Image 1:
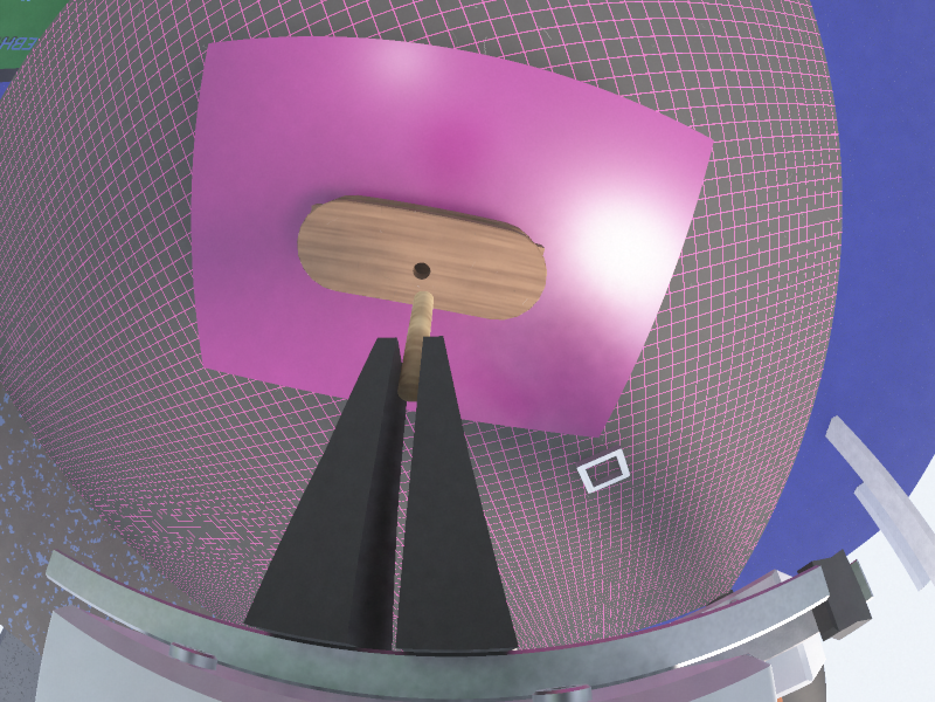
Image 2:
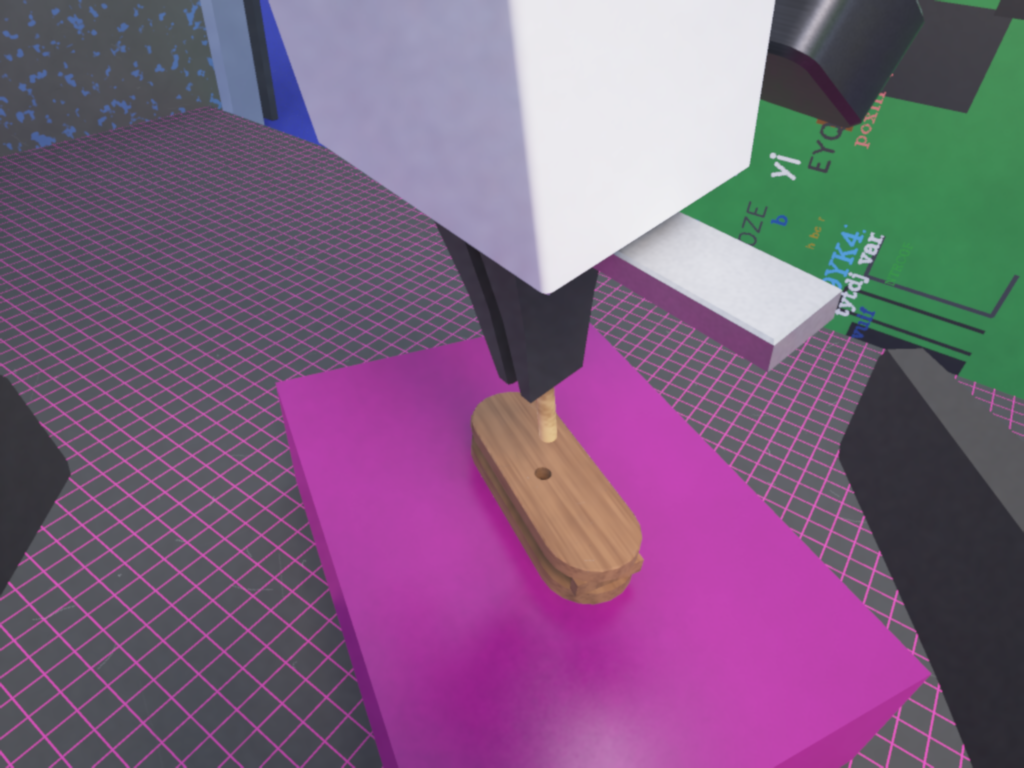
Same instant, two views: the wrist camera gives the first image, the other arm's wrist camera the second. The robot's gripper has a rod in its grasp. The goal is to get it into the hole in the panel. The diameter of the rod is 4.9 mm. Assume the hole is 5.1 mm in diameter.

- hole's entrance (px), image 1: (421, 271)
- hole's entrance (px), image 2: (543, 473)
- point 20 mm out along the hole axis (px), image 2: (549, 423)

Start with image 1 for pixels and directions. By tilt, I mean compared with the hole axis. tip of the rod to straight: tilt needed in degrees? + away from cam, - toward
+10°

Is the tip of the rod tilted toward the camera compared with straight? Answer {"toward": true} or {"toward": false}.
{"toward": true}
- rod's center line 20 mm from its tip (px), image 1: (416, 351)
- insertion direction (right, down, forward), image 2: [-0.06, 0.77, 0.63]
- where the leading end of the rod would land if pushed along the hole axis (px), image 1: (428, 277)
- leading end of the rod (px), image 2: (548, 435)

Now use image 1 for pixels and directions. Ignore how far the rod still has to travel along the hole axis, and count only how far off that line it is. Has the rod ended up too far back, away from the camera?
Yes

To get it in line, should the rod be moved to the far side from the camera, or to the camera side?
To the camera side, 1.3 mm.
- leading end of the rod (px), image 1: (423, 299)
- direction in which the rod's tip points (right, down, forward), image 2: [0.09, 0.70, 0.71]
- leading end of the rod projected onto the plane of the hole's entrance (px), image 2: (542, 480)
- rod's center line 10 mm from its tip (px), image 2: (546, 410)
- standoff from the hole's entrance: 17.9 mm
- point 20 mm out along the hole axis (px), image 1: (414, 295)

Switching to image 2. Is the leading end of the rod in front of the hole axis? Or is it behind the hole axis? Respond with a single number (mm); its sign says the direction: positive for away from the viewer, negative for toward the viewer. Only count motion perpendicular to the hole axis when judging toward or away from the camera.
-2.7

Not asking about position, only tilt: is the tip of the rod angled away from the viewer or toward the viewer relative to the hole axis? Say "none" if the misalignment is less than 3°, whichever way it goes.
away

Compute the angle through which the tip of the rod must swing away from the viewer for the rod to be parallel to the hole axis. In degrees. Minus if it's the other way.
-7
